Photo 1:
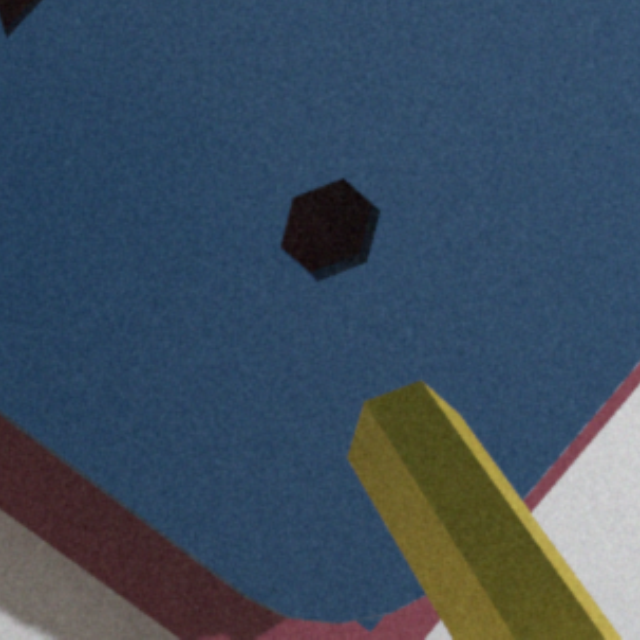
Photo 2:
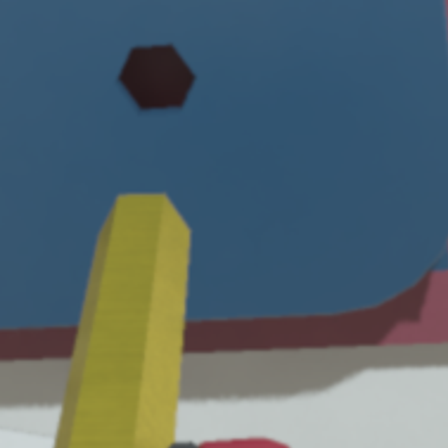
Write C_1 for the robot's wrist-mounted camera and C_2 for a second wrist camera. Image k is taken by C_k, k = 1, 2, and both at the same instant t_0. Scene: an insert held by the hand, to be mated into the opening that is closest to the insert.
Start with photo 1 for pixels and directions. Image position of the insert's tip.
(403, 436)
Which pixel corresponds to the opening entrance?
(330, 230)
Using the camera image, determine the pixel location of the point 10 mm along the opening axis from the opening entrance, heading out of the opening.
(366, 271)
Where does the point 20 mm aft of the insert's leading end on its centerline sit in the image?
(505, 592)
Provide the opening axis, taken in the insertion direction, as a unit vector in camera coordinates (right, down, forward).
[-0.37, -0.15, 0.92]
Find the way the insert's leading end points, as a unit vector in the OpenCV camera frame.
[-0.35, -0.19, 0.92]
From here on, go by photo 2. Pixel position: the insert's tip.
(144, 232)
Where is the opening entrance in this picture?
(155, 80)
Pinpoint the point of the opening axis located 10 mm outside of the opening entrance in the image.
(148, 107)
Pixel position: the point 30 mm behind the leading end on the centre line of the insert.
(118, 411)
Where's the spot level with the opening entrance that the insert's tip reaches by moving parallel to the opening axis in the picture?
(165, 128)
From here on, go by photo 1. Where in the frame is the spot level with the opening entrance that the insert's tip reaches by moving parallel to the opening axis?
(289, 284)
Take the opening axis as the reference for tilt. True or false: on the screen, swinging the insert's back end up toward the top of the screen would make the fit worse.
False
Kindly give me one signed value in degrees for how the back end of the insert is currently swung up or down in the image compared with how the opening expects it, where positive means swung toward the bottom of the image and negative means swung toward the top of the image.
+2°
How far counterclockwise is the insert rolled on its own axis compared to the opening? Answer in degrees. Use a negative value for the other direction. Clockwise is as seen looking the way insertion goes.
-2
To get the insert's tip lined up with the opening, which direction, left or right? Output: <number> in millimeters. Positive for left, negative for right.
-3.5
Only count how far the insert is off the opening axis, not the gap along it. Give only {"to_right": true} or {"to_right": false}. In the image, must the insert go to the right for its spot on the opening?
{"to_right": true}
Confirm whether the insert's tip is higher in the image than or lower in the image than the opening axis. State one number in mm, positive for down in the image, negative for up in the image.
4.1
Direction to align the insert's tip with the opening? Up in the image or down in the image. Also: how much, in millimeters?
Up, 4.1 mm
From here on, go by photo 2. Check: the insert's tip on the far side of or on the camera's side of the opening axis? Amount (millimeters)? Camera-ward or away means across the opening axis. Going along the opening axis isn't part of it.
Far side, 5.0 mm
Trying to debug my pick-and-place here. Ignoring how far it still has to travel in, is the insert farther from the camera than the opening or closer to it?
Farther
